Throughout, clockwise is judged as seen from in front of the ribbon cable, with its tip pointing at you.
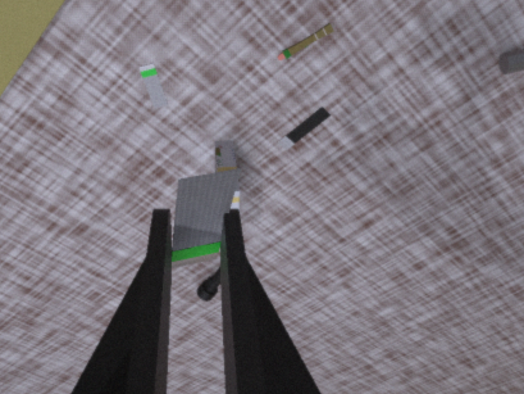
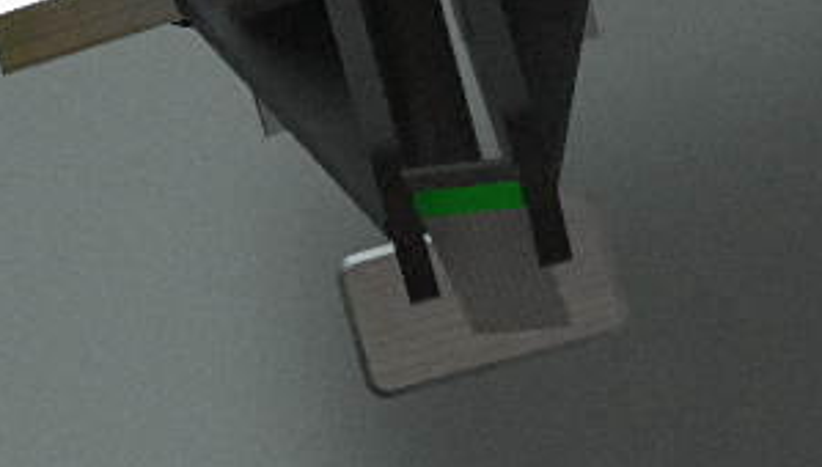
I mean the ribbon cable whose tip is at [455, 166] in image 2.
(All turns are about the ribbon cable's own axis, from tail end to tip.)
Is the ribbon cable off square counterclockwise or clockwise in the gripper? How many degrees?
clockwise, 14.9°
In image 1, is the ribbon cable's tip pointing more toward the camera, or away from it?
away
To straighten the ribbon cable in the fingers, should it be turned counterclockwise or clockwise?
counterclockwise
